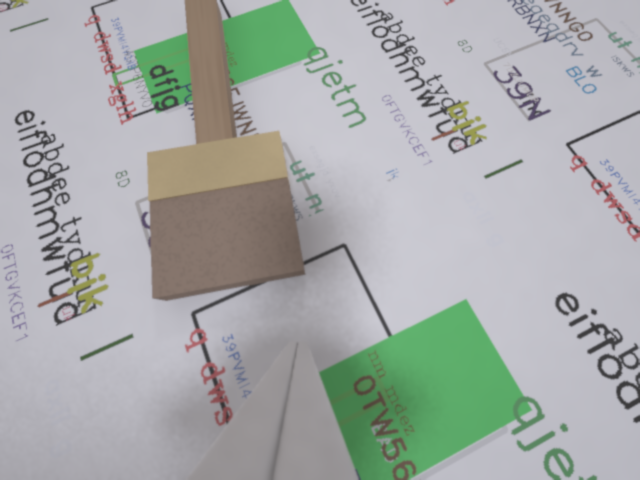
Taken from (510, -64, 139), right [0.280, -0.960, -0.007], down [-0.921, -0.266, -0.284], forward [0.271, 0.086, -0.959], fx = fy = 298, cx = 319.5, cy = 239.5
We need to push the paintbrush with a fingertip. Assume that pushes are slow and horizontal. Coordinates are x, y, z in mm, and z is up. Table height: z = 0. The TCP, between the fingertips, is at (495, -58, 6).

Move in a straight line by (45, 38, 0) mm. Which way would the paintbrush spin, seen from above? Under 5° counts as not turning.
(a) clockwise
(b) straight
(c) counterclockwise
b

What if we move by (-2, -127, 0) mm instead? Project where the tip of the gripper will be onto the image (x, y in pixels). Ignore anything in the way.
(621, 468)
